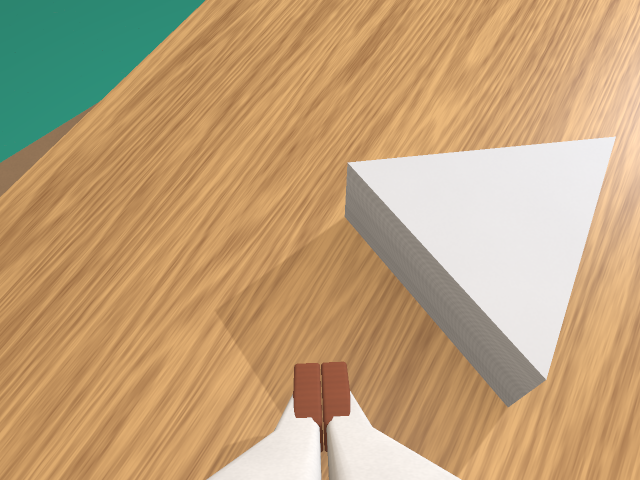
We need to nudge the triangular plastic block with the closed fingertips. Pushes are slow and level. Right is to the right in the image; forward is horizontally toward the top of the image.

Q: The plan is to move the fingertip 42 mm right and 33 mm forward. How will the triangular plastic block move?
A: It slides along with almost no turn.
